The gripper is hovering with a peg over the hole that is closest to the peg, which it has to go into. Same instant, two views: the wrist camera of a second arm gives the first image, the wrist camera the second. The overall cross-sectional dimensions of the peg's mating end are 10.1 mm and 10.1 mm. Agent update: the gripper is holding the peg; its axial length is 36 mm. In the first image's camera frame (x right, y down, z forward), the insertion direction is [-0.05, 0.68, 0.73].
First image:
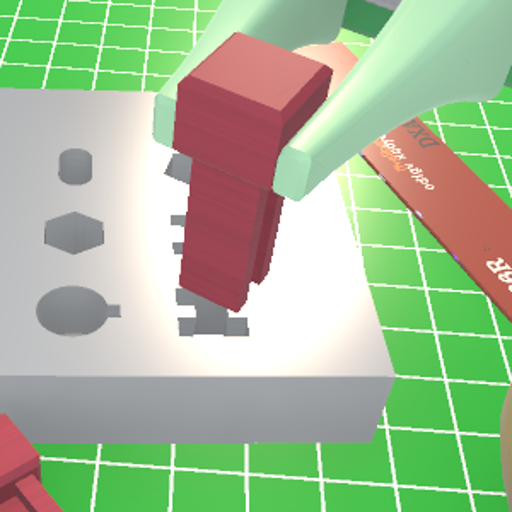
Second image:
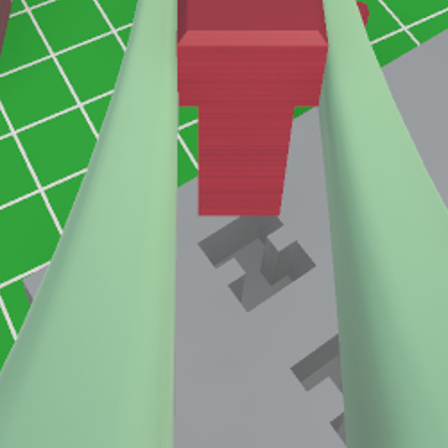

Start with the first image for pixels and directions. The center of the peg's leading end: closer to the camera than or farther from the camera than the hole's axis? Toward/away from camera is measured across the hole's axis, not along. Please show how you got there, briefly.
The first image: bottom at (223, 280), hole at (211, 311)
The second image: bottom at (237, 181), hole at (256, 254)
Let g be the gap along the axis, d the offset away from the first image's camera, and s the offset to the right in the first image
s ≈ 1.2 mm
In the first image it looks 4.9 mm out along the axis: 0.72 g + 0.69 d = 4.9
In the second image it looks 8.4 mm out along the axis: 0.43 g - 0.74 d - 0.52 s = 8.4
Solving: g = 11.9 mm, d = -5.3 mm
So: closer
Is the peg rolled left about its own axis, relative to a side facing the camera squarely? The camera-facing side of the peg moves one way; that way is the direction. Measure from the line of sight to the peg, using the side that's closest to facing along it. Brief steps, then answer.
Across its bottom, its midline runs from (195, 267) to (253, 294)
Square to the camera, that would run from (190, 275) to (256, 285)
So it's rolled about 22° left
So: yes
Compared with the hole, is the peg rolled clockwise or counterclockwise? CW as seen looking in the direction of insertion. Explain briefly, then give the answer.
Across its bottom, its midline runs from (195, 267) to (253, 294)
Matched to the hole, that would run from (190, 280) to (256, 281)
So it's rolled about 34° clockwise
So: clockwise
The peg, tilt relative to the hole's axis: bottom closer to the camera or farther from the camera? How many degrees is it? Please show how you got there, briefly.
If it were straight, the peg would be seen about 48° from end-on
It's seen about 46° from end-on
Its rear end leans 48 - 46 = 2° closer to the camera, so its bottom points farther from the camera
So: farther, 2 degrees
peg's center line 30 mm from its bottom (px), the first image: (250, 113)
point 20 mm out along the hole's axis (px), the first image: (225, 216)
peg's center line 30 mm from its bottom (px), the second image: (247, 26)
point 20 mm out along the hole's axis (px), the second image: (269, 180)
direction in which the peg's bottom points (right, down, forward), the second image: [0.00, 0.67, 0.74]
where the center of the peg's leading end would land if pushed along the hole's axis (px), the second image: (232, 224)
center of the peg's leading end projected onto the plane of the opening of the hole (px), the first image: (215, 335)
